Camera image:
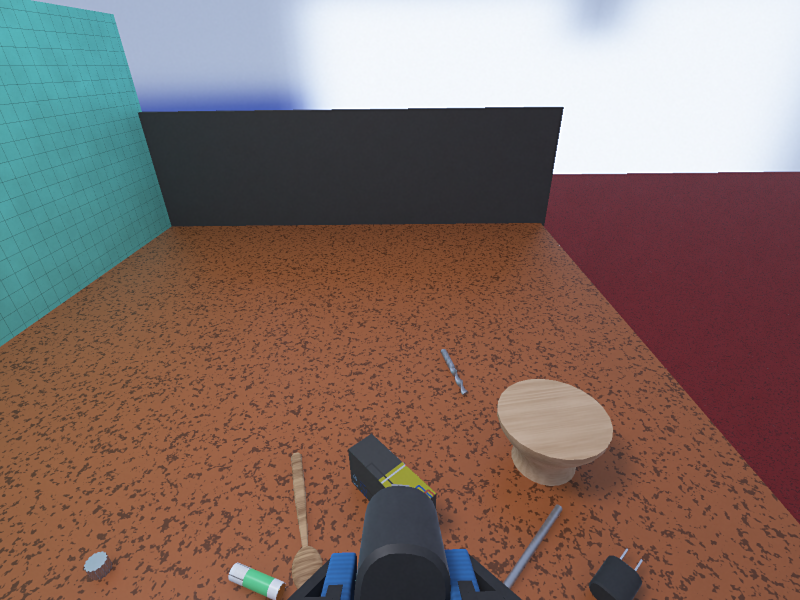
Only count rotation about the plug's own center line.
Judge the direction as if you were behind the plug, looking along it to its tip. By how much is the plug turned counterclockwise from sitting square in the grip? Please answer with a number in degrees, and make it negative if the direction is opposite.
-6
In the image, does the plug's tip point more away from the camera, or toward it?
away
